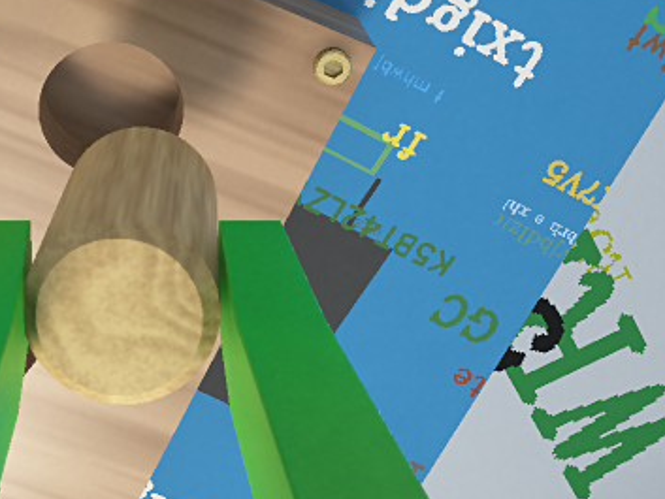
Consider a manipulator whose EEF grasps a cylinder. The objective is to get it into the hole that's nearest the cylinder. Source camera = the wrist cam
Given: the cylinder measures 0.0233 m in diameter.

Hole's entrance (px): (111, 111)
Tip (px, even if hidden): (142, 197)
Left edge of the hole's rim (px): (38, 111)
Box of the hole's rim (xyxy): [38, 41, 183, 178]
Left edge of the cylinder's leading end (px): (81, 196)
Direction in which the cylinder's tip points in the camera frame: [0.07, -0.24, 0.97]
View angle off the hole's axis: 21°
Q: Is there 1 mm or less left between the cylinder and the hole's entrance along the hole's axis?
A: No
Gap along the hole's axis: 19 mm
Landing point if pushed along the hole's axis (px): (140, 150)
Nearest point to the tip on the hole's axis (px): (109, 154)
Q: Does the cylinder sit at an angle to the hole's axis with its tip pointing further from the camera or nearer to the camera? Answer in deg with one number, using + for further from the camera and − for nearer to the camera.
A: 9
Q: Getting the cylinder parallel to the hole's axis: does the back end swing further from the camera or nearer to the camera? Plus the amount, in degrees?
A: Further, 9°
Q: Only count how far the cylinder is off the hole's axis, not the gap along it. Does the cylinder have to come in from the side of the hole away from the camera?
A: Yes
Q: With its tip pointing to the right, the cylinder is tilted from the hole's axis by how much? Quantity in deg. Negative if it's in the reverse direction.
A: 4
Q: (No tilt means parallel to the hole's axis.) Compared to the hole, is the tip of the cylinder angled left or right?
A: Right.
